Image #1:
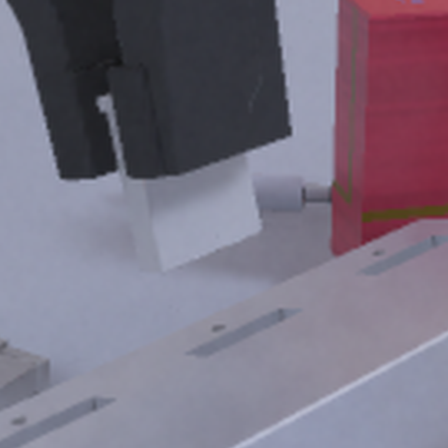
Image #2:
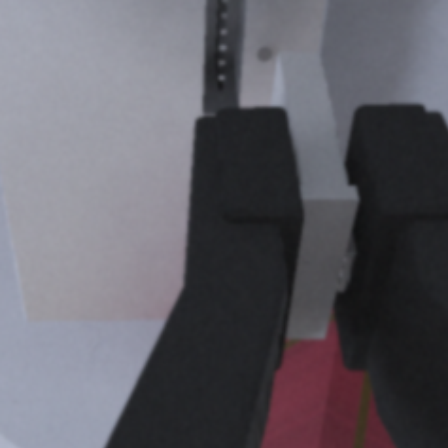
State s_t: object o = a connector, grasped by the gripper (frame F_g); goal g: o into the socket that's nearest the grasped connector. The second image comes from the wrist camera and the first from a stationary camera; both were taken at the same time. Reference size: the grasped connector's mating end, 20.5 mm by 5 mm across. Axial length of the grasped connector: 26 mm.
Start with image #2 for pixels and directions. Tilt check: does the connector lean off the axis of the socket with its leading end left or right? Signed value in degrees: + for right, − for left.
0
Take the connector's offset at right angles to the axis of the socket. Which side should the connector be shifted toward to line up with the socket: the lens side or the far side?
the lens side
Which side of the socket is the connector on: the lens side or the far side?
the far side
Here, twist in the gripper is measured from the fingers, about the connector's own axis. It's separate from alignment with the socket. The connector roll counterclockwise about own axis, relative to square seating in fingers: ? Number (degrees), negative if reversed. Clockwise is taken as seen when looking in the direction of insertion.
-2
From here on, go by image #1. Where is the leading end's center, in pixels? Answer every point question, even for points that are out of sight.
(202, 251)
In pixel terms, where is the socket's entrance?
(244, 331)
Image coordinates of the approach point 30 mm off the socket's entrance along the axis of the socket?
(204, 127)
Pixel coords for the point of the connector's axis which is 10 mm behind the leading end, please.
(189, 185)
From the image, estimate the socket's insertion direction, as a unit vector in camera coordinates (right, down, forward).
[0.19, 0.98, 0.10]
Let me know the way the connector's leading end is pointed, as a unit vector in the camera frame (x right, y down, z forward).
[0.20, 0.97, 0.12]
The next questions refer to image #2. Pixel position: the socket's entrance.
(223, 54)
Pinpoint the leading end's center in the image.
(288, 118)
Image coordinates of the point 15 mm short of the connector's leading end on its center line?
(302, 201)
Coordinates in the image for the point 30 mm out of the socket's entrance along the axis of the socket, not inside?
(240, 217)
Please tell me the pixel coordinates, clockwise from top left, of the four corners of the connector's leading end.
(277, 50), (320, 50), (297, 178), (260, 178)
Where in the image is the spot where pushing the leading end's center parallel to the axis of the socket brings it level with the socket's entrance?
(279, 64)
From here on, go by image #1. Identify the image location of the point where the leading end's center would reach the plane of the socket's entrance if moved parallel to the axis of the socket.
(217, 324)
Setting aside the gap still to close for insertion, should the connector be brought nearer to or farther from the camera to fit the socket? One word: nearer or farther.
nearer
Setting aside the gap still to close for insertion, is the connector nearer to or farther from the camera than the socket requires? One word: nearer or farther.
farther
